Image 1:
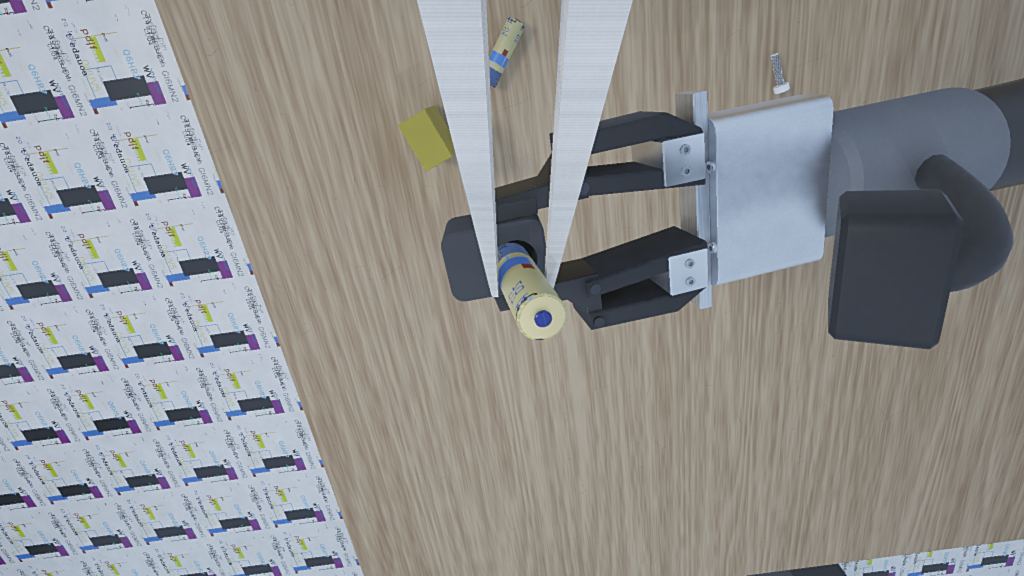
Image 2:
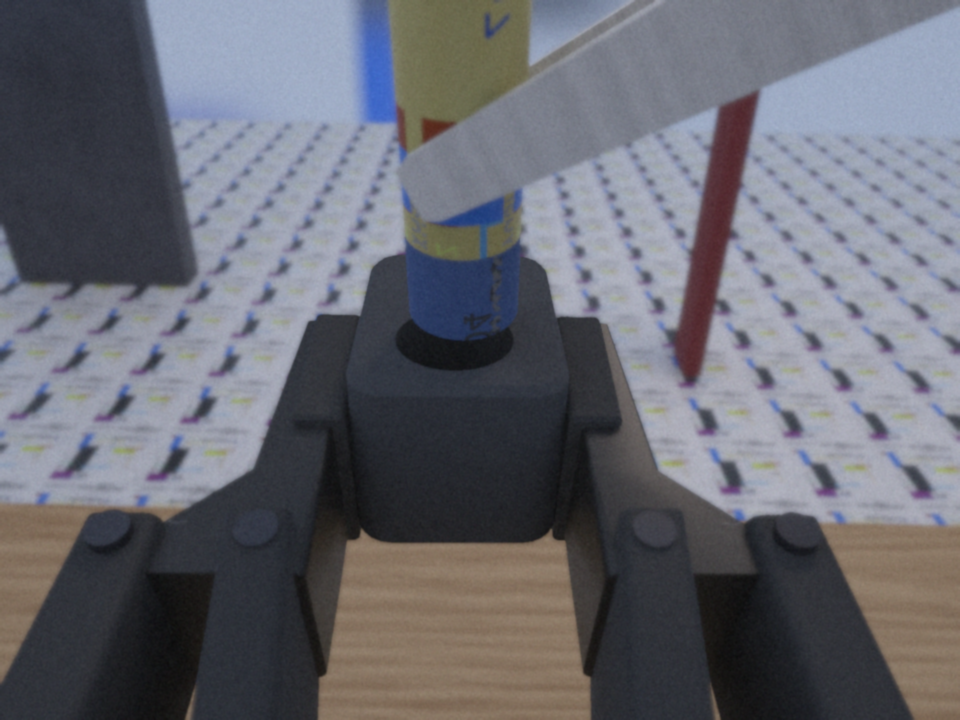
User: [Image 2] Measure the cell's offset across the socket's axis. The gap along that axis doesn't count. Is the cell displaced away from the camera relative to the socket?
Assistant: Yes
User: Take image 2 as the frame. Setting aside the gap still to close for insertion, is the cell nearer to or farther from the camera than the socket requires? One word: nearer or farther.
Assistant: farther
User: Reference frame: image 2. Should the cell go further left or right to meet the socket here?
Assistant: left
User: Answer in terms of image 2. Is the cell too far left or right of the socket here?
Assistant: right
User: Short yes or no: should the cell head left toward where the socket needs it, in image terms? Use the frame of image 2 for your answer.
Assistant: Yes
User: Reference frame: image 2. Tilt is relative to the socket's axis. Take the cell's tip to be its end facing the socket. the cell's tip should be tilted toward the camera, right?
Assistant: yes
